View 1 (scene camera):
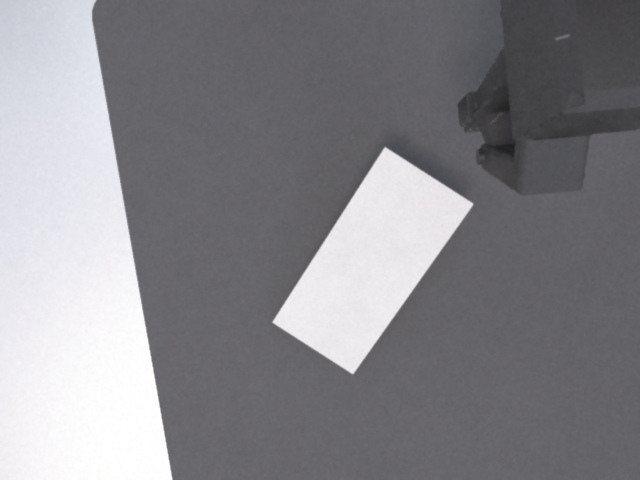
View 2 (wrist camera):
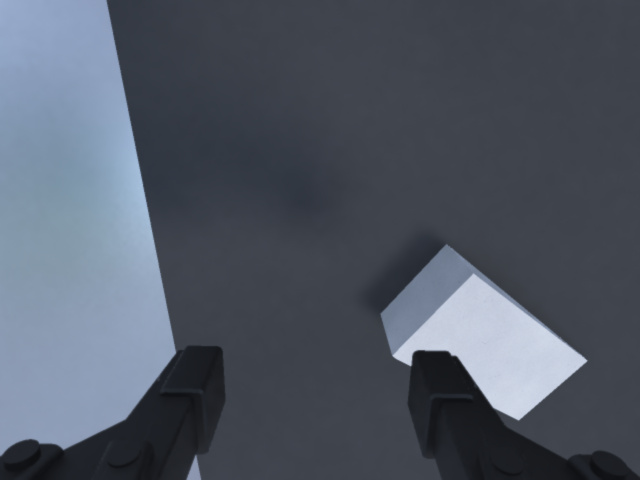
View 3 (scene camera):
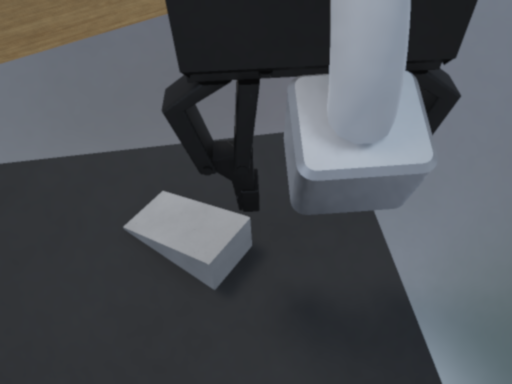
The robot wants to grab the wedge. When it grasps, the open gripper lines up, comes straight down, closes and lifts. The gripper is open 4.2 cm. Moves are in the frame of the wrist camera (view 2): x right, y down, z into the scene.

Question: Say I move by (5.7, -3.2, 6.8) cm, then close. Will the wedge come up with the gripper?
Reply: No

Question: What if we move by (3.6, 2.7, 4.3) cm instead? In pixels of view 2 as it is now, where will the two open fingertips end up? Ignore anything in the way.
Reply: (363, 415) and (490, 417)

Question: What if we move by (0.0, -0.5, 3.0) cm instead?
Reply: (247, 325) and (387, 328)
